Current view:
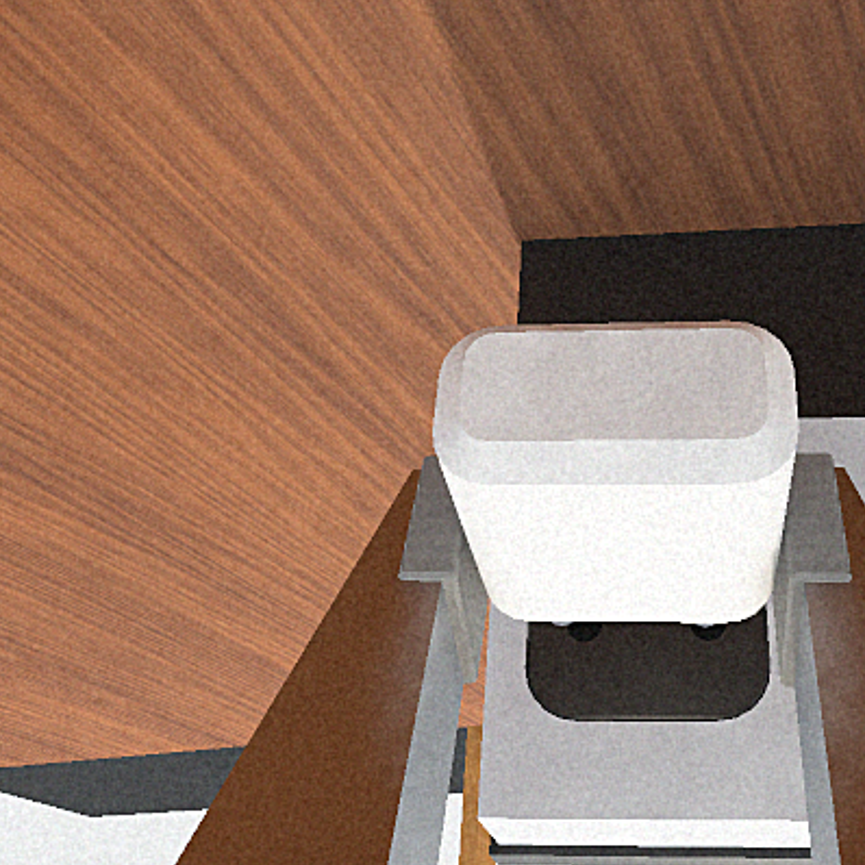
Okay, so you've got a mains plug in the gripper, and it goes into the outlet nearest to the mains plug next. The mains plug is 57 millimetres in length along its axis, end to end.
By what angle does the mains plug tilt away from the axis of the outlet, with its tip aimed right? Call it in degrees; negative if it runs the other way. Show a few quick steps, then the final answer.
Tip at (633, 612)
50 mm back along its center line: (615, 421)
If it were straight, that would be at (605, 432)
The difference has a component of 11.4 px right
At about 10.23 px/mm, that's 11.4 / 10.23 = 1.1 mm
Its back end leans asin(1.1 / 50) = 1° that way, so its tip points left
Answer: -1
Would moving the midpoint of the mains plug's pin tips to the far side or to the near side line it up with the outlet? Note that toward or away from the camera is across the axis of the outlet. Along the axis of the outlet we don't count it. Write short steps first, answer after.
Tip at (633, 612), outlet at (645, 624)
Gap along the axis ≈ 23.5 mm
Pushed straight in, it lands at (641, 666)
Its miss has a component of 41.2 px to the near side
Scale that way ≈ 6.37 px/mm
Offset = 41.2 / 6.37 = 6.5 mm
Answer: Far side
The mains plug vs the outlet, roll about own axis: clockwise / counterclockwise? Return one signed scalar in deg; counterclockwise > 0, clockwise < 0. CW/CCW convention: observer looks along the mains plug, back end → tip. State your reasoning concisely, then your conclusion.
Across its tip, its midline runs from (547, 611) to (720, 612)
Matched to the outlet, that would run from (547, 612) to (720, 611)
So it's rolled about 1° clockwise
Answer: -1
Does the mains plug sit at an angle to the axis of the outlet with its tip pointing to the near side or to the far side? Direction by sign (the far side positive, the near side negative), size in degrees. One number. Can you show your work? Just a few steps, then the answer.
If it were straight, the mains plug would be seen about 20° from end-on
It's seen about 22° from end-on
Its back end leans 22 - 20 = 2° to the far side, so its tip points to the near side
Answer: -2
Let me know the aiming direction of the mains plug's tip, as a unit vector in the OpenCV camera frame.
[0.10, 0.54, 0.84]
